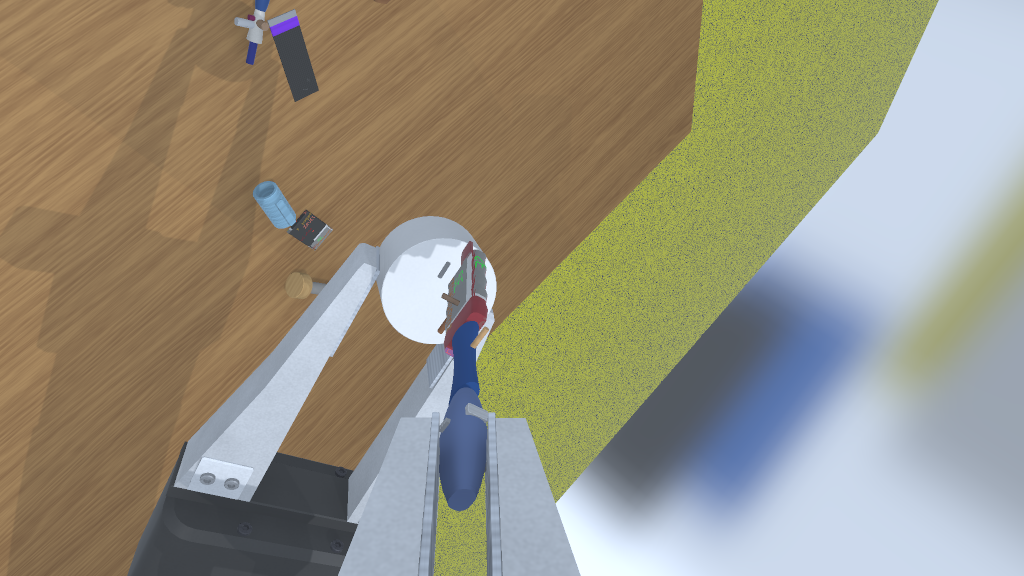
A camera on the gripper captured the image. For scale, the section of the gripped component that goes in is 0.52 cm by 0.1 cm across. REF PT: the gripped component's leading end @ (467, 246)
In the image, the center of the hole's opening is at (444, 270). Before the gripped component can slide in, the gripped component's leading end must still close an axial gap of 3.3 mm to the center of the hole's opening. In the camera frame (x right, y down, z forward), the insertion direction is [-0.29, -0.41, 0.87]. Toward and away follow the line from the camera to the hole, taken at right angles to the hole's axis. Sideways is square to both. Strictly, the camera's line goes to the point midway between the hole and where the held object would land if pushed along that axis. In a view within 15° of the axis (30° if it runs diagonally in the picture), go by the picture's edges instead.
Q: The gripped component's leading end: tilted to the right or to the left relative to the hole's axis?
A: Right
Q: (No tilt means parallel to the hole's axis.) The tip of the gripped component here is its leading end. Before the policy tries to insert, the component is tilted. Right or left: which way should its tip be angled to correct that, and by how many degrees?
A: Left, 15 degrees
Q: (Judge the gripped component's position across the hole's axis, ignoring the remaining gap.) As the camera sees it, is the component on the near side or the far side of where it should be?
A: the near side
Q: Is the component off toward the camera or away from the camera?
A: toward the camera
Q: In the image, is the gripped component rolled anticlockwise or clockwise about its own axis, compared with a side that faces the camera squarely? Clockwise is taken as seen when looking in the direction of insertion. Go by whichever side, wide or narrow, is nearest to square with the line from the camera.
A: Clockwise
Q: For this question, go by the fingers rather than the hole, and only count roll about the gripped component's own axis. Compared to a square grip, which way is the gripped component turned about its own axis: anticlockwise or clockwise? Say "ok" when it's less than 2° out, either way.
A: Clockwise
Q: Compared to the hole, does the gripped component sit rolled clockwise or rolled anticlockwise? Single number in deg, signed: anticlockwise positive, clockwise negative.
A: 2
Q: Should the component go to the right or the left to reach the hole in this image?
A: The left
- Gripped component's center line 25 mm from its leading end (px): (466, 290)
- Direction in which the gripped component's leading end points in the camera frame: [-0.05, -0.51, 0.86]
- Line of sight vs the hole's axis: 25°
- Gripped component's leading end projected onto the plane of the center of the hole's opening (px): (464, 241)
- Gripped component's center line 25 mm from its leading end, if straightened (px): (489, 281)
